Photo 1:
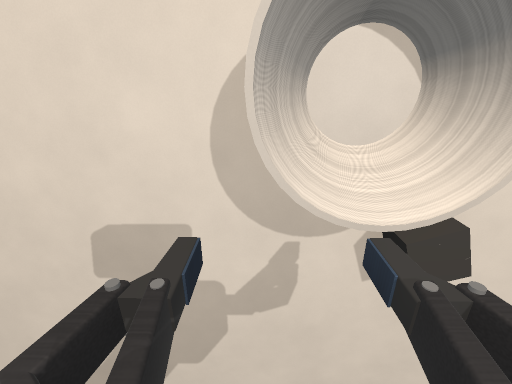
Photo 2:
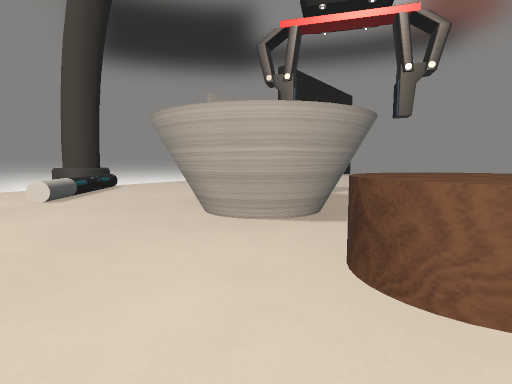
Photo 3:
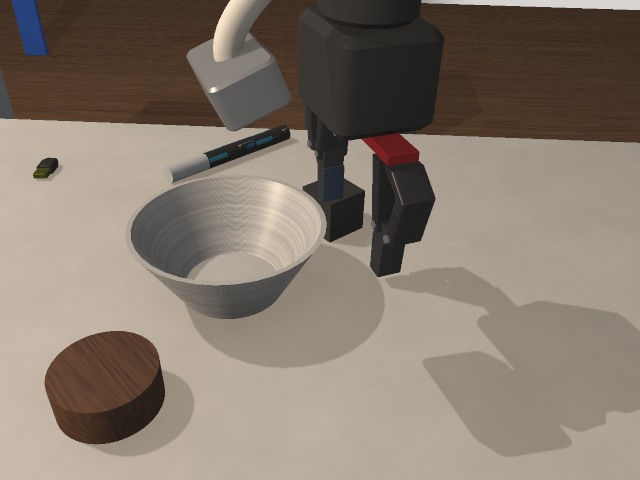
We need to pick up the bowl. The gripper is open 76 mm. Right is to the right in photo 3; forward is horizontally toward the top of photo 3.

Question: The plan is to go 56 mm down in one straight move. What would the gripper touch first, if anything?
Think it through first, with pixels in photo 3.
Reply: Path of the gripper's tip: [355, 229] to [350, 297]
Height above the table: 64 mm to 7 mm
After 10 mm, a finger hits the bowl at [322, 214].
Answer: The bowl
